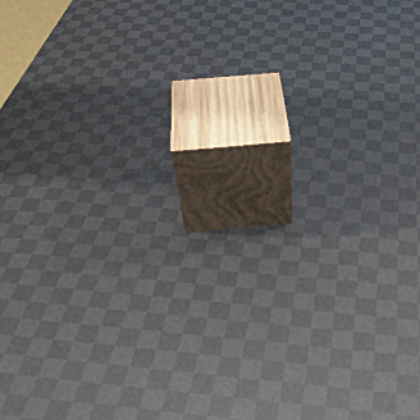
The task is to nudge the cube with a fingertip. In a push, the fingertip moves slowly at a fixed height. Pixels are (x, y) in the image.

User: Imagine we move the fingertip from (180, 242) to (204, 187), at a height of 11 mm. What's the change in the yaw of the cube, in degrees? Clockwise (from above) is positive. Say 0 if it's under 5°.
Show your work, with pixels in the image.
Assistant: In the image, it goes mostly up.
The center of mass is at (232, 152). Projected to the push's height, it's at (234, 174).
The push's line passes left of the center of mass.
Pushing up, left of the center of mass, turns it clockwise.
Answer: 30
